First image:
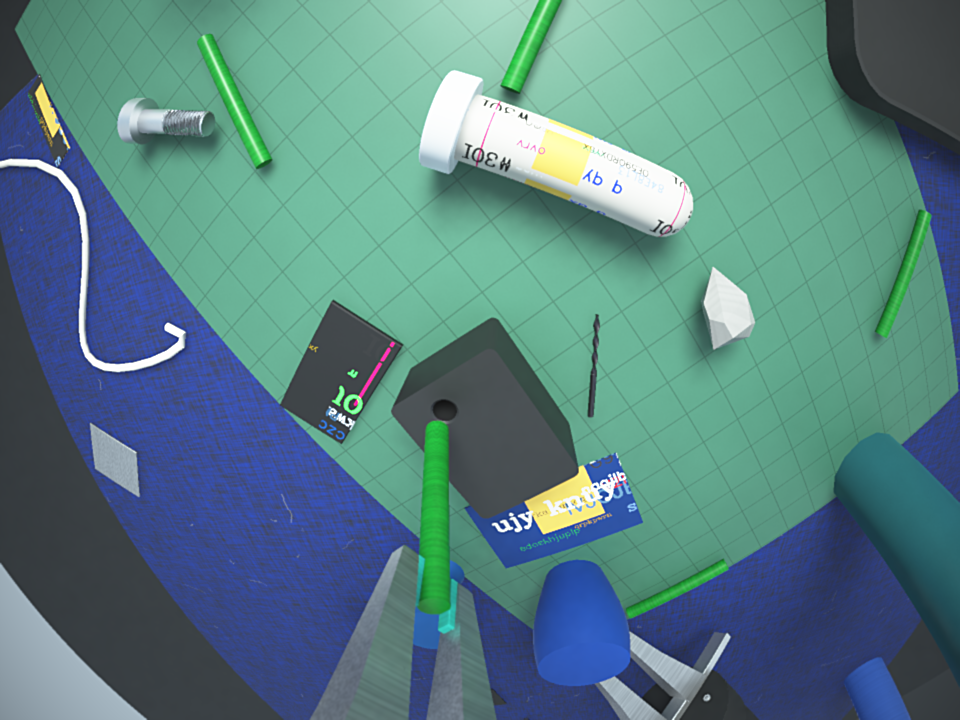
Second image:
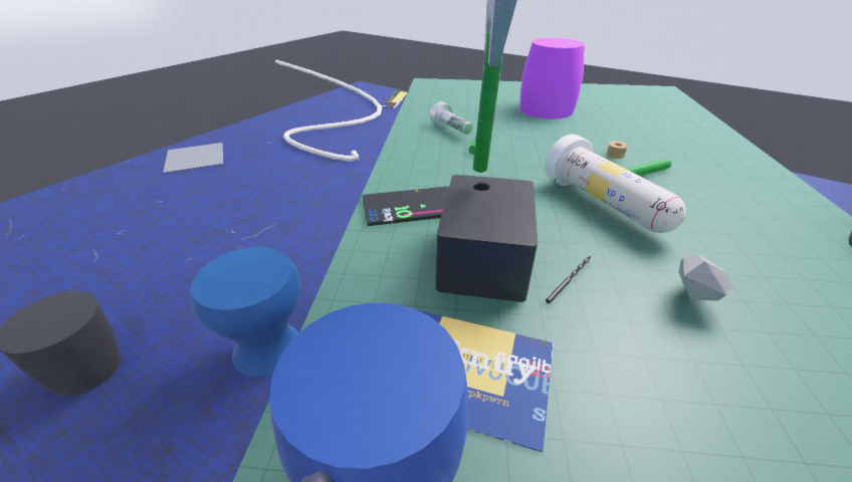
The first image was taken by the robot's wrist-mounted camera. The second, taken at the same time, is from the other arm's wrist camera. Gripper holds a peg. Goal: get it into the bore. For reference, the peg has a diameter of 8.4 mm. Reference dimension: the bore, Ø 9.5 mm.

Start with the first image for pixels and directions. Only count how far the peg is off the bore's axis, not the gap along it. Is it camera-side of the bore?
No.
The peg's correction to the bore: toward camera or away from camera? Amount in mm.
Toward camera, 1.4 mm.
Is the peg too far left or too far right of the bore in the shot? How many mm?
Left, 0.9 mm
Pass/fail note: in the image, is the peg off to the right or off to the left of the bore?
Off to the left
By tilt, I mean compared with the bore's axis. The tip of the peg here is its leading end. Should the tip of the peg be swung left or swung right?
It should be swung right.
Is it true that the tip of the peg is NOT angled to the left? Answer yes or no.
no
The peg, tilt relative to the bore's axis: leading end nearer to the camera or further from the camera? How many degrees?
5 degrees nearer
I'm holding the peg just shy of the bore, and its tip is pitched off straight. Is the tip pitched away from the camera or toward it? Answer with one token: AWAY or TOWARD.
TOWARD
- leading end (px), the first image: [437, 429]
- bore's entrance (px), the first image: [444, 411]
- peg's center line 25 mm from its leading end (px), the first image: [435, 477]
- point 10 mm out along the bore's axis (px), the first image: [441, 425]
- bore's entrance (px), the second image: [481, 186]
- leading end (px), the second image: [480, 168]
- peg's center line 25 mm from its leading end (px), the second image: [484, 129]
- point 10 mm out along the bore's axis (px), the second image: [482, 170]
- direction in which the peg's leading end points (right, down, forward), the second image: [-0.01, 0.70, 0.71]
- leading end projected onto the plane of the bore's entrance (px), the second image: [478, 186]
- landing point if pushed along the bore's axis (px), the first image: [441, 414]
